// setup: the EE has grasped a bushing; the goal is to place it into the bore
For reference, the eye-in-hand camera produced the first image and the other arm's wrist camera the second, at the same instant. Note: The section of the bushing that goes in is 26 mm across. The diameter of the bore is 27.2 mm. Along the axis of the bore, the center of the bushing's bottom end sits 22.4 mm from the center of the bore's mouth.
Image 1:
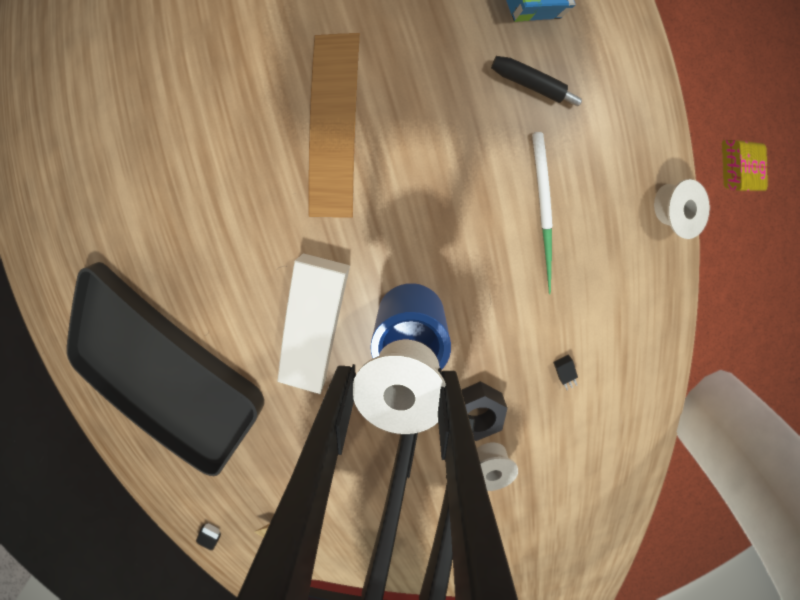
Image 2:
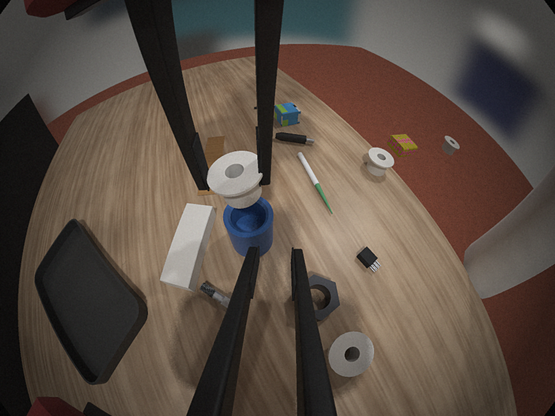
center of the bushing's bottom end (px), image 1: [407, 367]
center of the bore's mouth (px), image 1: [410, 349]
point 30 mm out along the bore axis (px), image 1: [410, 385]
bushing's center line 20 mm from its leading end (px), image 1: [399, 395]
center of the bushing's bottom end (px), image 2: [242, 192]
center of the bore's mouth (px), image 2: [247, 214]
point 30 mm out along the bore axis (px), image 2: [243, 189]
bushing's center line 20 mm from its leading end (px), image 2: [234, 172]
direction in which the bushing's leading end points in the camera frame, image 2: [0.11, 0.54, 0.84]
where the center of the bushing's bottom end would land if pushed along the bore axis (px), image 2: [245, 210]
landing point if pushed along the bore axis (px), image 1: [408, 342]
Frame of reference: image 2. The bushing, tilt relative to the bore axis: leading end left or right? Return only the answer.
right
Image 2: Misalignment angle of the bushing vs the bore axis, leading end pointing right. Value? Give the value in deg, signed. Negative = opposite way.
8
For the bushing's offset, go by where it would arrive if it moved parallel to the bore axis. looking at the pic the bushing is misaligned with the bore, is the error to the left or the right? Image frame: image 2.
to the left
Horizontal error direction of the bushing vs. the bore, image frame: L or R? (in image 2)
L
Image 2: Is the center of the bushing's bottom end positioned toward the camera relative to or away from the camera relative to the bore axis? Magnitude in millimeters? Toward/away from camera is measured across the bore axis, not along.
away, 3.8 mm
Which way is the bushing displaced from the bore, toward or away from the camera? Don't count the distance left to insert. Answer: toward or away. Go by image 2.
away
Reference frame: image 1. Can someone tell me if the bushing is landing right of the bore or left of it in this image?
It's landing left of it.
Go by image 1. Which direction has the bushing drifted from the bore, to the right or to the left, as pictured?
It has drifted to the left.
